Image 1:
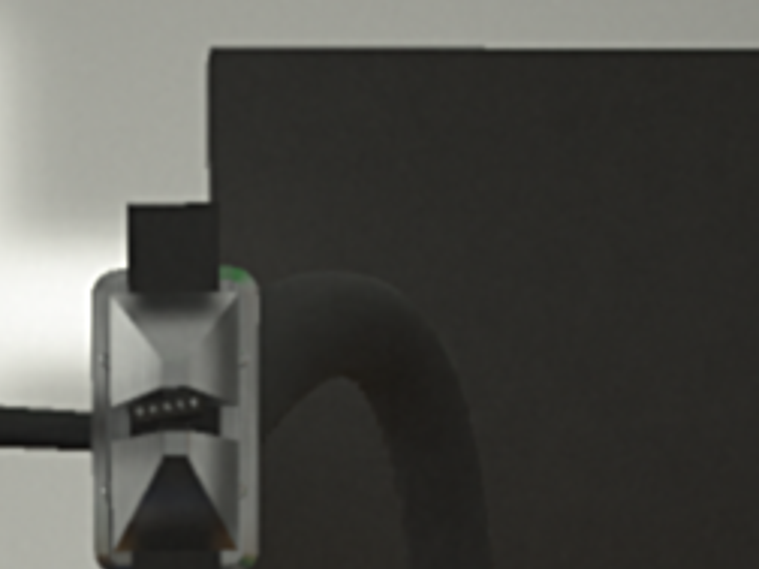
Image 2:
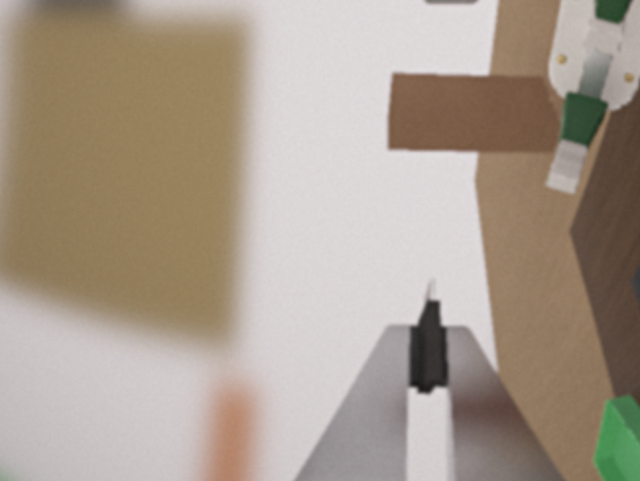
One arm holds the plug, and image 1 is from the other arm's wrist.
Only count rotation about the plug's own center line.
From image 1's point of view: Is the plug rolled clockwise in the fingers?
no
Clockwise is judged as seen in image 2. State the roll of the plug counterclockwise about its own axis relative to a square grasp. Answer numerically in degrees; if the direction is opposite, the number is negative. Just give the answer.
-8
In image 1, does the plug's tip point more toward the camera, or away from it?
toward
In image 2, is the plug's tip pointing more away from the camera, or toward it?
away
